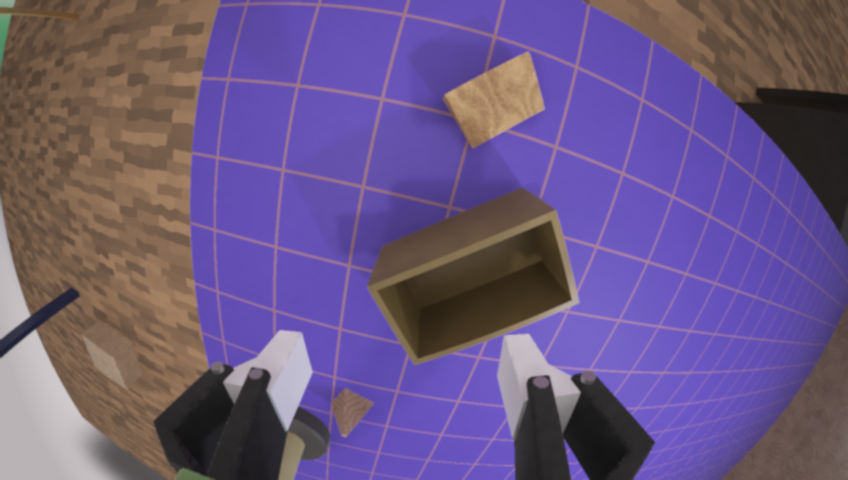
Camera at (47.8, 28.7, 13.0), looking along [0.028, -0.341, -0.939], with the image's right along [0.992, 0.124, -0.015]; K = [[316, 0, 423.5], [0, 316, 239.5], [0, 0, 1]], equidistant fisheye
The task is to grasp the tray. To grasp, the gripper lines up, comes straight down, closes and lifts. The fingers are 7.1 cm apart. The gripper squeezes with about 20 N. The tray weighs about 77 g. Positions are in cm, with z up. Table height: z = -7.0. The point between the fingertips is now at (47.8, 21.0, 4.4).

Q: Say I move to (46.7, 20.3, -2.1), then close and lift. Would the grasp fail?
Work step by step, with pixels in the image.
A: Open fingertips: (326, 285) and (453, 286)
Their height above the table: 4.9 cm
Way in: clear.
The fingers overlap it by 0.9 cm from their tips.
Width at the pads: 2.1 cm
Once gripped, the pads press on it about 15° from head-on.
Weight: about 77 g
Center of mass: (472, 269), 5.1 cm horizontally from the middle of where it's gripped
The pads can hold that.
Answer: No

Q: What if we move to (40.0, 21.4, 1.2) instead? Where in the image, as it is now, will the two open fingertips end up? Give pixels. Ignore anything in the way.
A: (194, 274) and (313, 280)

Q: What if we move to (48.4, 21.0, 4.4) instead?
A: (323, 356) and (516, 358)

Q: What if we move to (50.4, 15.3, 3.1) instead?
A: (375, 427) and (514, 424)

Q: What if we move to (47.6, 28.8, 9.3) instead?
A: (172, 151) and (670, 145)
